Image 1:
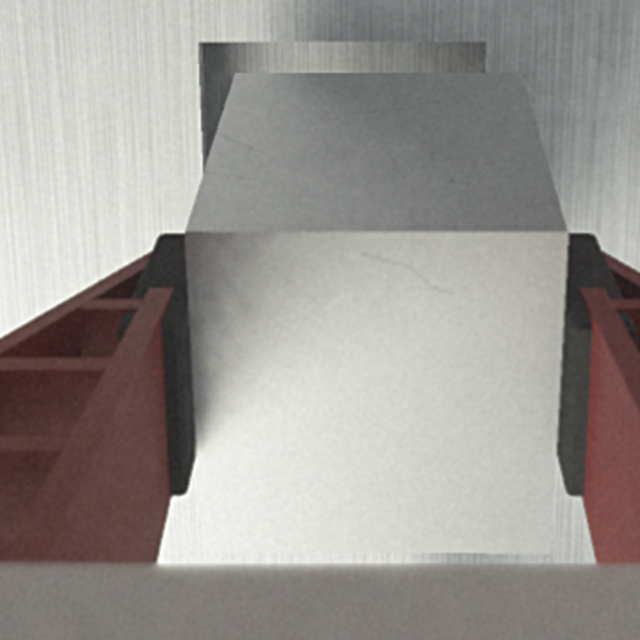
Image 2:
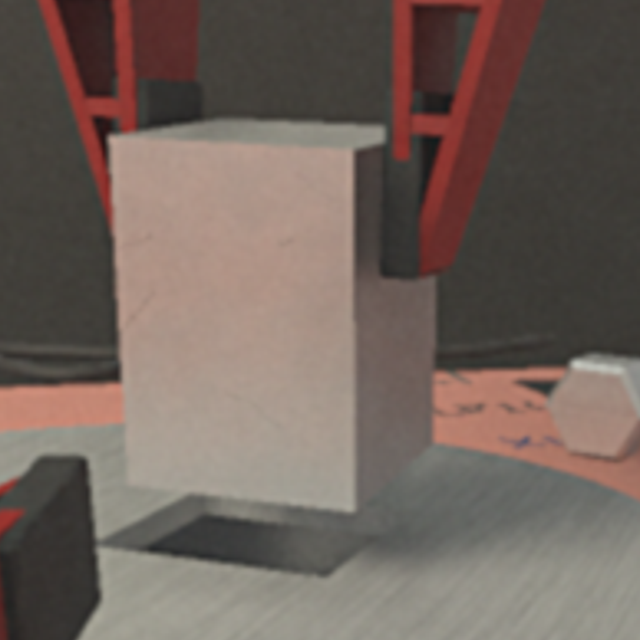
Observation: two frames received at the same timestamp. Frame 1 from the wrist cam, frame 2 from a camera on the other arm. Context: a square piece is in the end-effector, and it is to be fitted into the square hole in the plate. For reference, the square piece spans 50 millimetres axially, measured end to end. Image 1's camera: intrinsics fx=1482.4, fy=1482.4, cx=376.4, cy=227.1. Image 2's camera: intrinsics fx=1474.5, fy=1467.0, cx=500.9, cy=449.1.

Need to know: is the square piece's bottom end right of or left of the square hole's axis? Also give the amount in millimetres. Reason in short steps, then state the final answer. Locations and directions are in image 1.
Leading end at [378, 205], square hole at [343, 179]
Gap along the axis ≈ 11.0 mm
Pushed straight in, it lands at [378, 180]
Its miss has a component of 35.5 px right
Scale that way ≈ 7.38 px/mm
Offset = 35.5 / 7.38 = 4.8 mm
Answer: right, 4.8 mm
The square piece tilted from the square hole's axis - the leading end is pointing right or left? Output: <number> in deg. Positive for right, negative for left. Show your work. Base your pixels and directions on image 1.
Leading end at [378, 205]
50 mm back along its center line: [376, 397]
If it were straight, that would be at [379, 366]
The difference has a component of 1.5 px left
At about 10.31 px/mm, that's 1.5 / 10.31 = 0.1 mm
Its rear end leans asin(0.1 / 50) = 0° that way
Answer: 0
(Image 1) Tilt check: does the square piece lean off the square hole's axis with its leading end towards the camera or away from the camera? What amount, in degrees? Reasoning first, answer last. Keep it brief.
Leading end at [378, 205]
50 mm back along its center line: [376, 397]
If it were straight, that would be at [379, 366]
The difference has a component of 31.7 px away from the camera
At about 9.4 px/mm, that's 31.7 / 9.4 = 3.4 mm
Its rear end leans asin(3.4 / 50) = 4° that way, so its leading end points towards the camera
Answer: towards, 4°
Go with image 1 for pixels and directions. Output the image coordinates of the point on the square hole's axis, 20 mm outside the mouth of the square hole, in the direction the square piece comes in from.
[339, 227]
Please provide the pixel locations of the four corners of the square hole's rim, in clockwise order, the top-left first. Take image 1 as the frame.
[197, 41], [486, 41], [479, 309], [208, 309]
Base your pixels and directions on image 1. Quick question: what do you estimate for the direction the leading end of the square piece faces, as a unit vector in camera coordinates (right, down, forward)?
[0.01, -0.39, 0.92]
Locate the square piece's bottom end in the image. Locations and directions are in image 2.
[288, 463]
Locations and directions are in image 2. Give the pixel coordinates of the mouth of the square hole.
[259, 527]
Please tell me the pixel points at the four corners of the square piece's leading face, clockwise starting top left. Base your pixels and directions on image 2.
[127, 485], [233, 422], [433, 443], [354, 512]
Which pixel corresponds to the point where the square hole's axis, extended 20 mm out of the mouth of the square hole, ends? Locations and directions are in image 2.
[260, 403]
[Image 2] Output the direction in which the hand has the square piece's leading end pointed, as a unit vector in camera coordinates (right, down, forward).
[-0.02, 0.96, 0.29]
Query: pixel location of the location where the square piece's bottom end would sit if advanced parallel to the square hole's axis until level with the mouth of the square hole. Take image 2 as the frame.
[287, 531]
